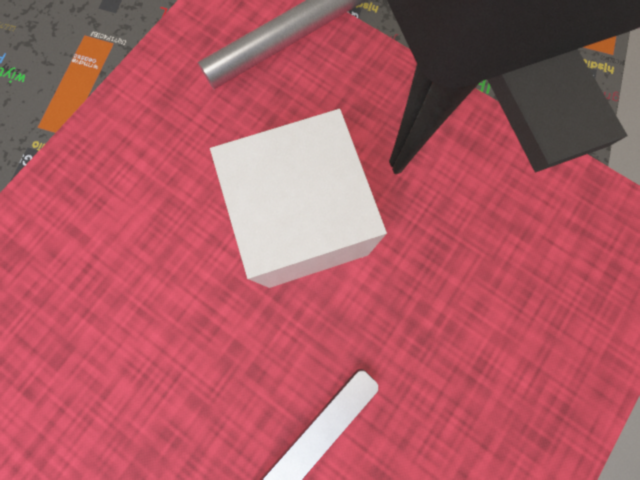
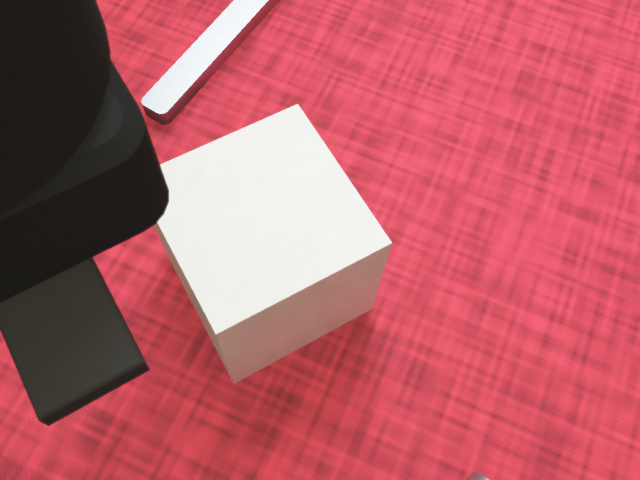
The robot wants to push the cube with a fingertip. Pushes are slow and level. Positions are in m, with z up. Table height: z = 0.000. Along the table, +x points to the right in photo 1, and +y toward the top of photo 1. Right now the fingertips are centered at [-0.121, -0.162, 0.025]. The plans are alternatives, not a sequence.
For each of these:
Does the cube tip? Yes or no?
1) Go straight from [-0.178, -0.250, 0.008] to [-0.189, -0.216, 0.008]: No
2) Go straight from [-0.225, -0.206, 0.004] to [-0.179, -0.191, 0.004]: No
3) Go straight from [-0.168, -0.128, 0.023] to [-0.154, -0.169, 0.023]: No
